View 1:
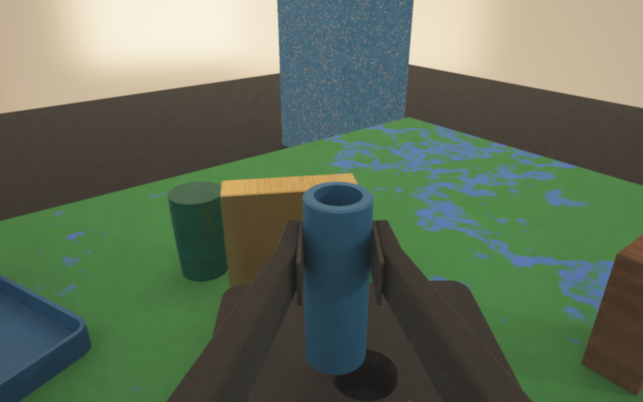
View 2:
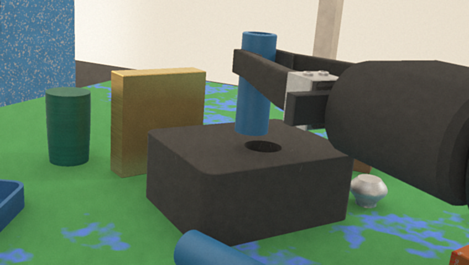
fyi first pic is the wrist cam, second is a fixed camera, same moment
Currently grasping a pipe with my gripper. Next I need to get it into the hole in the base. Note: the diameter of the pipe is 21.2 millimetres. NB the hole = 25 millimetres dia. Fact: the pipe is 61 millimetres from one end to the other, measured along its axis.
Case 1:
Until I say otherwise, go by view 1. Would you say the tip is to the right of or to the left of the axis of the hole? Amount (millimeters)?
Left, 10.8 mm
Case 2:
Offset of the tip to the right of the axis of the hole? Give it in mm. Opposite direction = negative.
-10.8
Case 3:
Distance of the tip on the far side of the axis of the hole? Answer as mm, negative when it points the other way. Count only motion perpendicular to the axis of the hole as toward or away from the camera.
-2.0
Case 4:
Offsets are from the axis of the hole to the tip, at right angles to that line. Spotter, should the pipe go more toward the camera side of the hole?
No
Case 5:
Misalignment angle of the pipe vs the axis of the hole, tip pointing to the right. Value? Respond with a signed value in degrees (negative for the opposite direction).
0
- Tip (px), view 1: (335, 351)
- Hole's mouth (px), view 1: (364, 373)
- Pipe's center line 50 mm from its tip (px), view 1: (337, 228)
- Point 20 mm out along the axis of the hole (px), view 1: (366, 331)
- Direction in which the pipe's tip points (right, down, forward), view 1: [0.00, 0.90, 0.44]
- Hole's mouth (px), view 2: (263, 146)
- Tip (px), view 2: (251, 131)
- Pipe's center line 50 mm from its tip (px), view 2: (258, 52)
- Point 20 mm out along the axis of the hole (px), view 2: (265, 116)
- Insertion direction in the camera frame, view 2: [-0.08, 0.96, 0.28]
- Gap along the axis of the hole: 11.6 mm
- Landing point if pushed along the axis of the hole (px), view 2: (249, 148)
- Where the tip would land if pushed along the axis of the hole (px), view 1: (335, 375)
